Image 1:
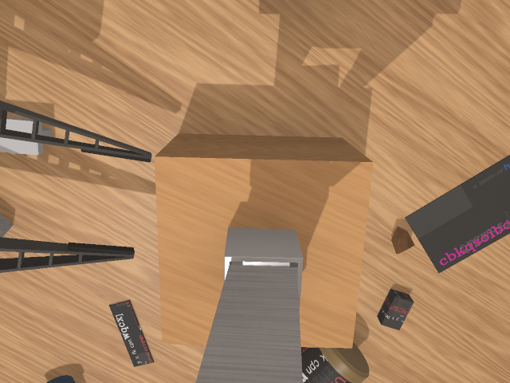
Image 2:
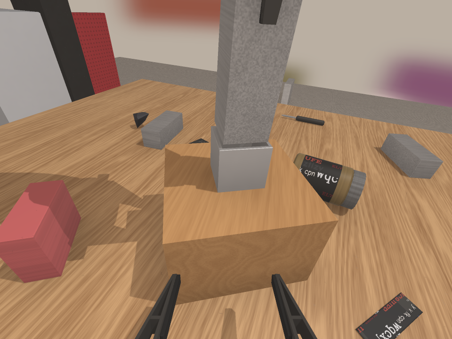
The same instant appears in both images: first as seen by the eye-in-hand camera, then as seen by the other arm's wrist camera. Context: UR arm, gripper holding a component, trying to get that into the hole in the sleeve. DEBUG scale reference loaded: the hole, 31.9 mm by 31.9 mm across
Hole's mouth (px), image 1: (262, 292)
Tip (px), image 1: (262, 295)
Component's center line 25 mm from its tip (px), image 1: (259, 327)
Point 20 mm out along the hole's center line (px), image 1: (263, 316)
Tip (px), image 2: (239, 131)
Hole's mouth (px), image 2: (240, 135)
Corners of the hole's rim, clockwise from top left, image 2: (214, 127), (254, 125), (268, 145), (222, 148)
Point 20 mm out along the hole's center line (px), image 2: (242, 108)
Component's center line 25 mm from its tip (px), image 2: (244, 96)
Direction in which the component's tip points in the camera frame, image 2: [-0.08, 0.75, 0.65]
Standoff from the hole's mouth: 3.6 mm
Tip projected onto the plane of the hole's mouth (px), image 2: (239, 135)
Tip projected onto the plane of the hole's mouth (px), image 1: (262, 291)

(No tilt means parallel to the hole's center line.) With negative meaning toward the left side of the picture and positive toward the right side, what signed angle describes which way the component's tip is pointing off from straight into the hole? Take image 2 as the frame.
-2°

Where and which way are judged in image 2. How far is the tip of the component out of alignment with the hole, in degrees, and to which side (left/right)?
2 degrees, left

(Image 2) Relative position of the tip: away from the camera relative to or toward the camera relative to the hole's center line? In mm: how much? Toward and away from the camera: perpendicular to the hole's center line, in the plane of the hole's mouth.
0.2 mm toward

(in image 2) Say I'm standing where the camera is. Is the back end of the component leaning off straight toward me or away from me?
Toward

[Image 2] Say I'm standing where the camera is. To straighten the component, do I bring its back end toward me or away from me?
Away

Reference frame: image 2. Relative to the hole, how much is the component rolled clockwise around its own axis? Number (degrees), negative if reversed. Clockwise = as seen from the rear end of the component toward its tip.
-1

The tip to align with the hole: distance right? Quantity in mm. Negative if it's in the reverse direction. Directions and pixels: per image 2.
0.4
